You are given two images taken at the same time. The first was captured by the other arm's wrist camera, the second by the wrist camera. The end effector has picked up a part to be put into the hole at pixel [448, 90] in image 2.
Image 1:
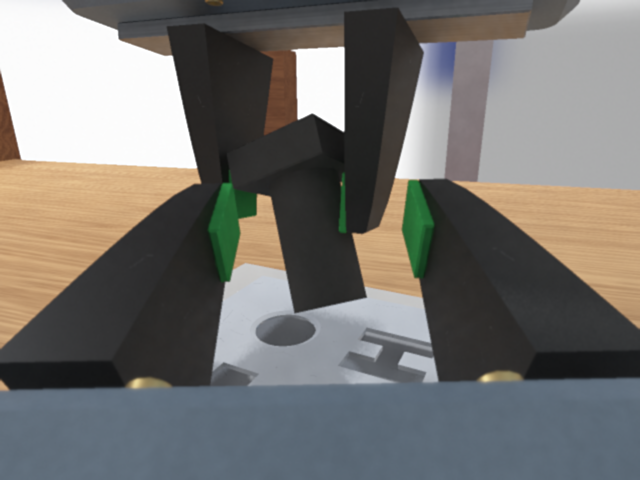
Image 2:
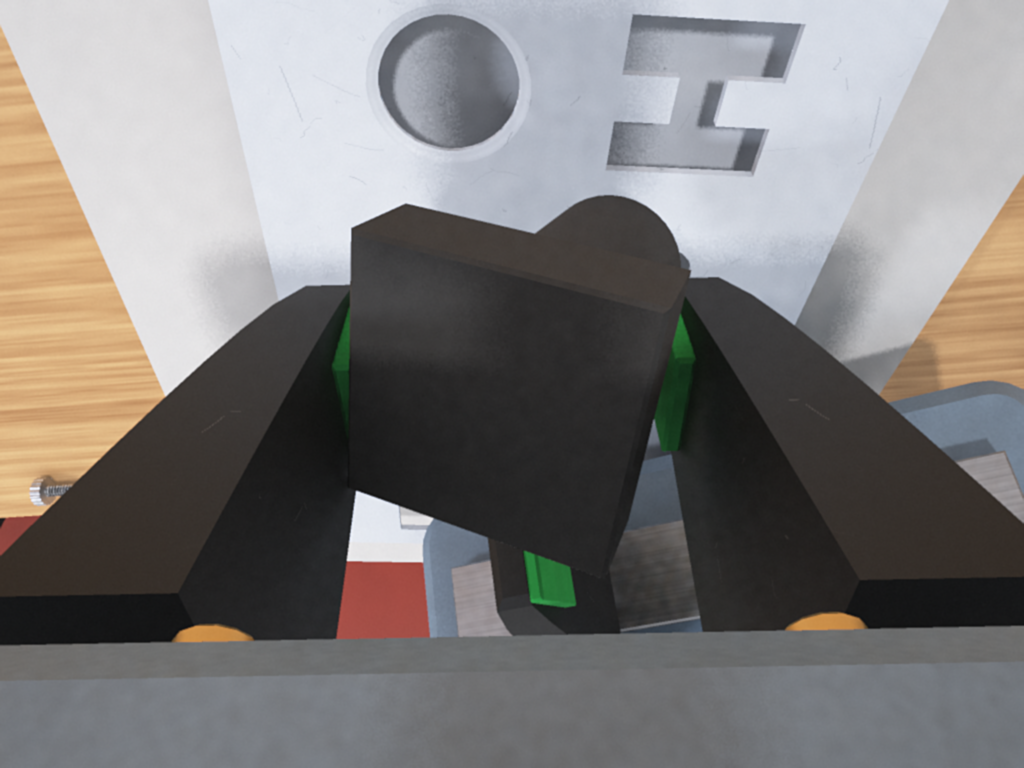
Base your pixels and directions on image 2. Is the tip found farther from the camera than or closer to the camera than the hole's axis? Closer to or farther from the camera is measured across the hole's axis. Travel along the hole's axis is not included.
Farther
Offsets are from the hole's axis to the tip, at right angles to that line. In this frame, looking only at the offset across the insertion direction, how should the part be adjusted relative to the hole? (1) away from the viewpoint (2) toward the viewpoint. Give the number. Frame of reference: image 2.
2
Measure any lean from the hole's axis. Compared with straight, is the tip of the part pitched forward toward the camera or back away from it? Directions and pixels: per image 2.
The tip is pitched back away from the camera.
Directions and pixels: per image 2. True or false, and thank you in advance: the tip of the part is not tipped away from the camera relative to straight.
False
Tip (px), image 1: [330, 305]
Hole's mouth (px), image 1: [285, 327]
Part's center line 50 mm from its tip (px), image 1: [299, 162]
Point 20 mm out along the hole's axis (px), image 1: [284, 282]
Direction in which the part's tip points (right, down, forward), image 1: [0.21, 0.96, -0.16]
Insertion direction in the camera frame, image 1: [0.01, 0.95, 0.32]
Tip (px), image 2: [609, 266]
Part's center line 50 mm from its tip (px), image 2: [503, 390]
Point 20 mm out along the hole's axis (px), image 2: [443, 151]
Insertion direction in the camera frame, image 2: [-0.01, -0.75, 0.67]
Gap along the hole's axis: 25 mm
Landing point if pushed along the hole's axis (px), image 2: [596, 184]
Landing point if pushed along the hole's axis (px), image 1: [330, 370]
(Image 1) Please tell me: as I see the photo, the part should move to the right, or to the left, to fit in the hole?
To the left
